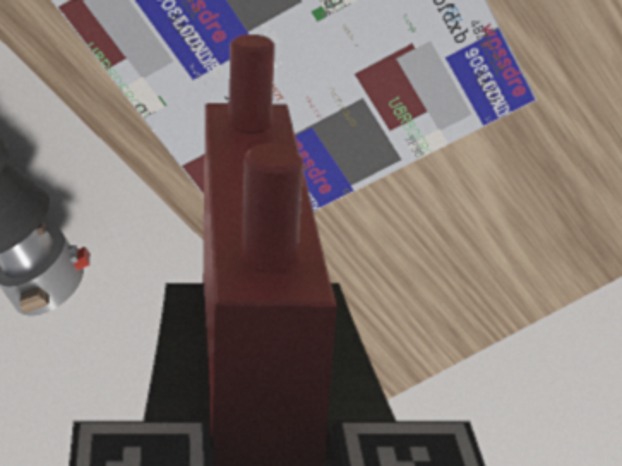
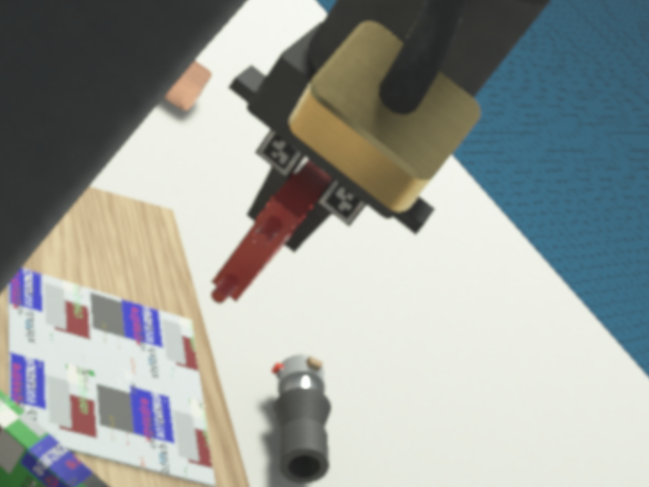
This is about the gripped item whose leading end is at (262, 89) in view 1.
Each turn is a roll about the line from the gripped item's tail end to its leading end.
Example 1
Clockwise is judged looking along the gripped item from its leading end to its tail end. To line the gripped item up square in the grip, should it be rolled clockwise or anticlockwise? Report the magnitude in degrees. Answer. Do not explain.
1° anticlockwise
